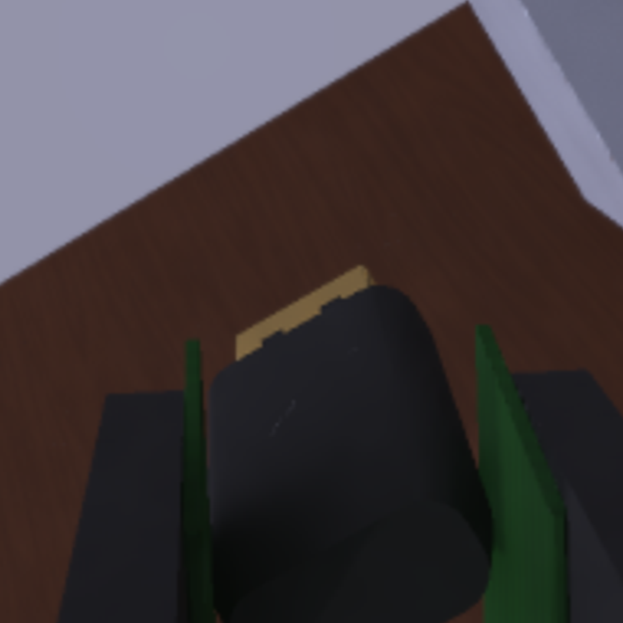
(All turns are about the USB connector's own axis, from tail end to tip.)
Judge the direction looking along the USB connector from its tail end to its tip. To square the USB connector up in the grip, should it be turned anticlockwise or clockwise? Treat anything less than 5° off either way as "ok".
Clockwise
